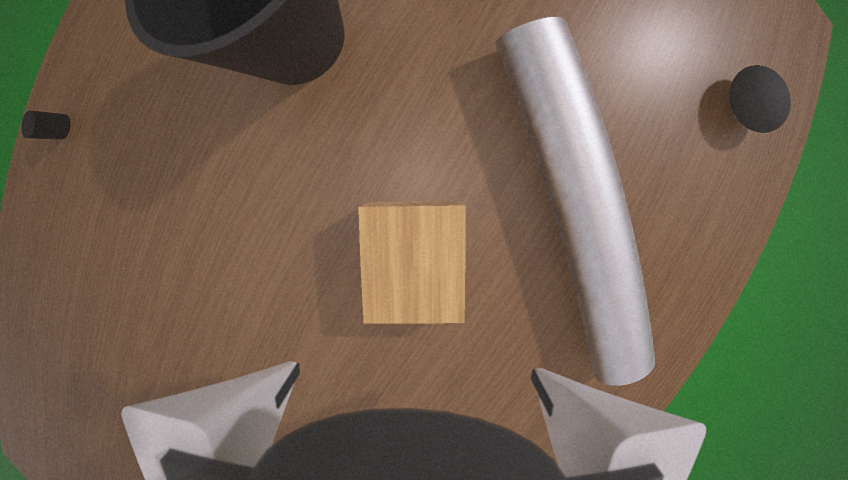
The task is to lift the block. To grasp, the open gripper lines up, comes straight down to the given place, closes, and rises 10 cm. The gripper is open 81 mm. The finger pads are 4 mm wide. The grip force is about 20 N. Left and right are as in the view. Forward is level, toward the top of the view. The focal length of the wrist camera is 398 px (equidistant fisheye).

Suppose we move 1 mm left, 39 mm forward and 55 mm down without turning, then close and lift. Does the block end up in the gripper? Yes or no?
Yes
